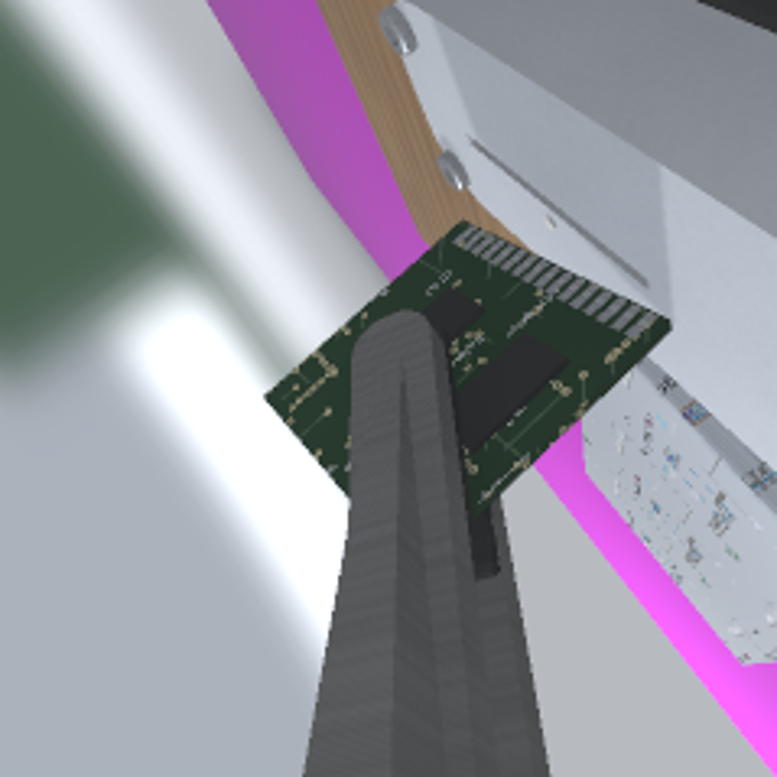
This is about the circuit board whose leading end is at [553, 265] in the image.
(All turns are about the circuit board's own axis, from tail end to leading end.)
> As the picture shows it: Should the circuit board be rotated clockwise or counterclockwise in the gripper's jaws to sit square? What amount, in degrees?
3.1° counterclockwise
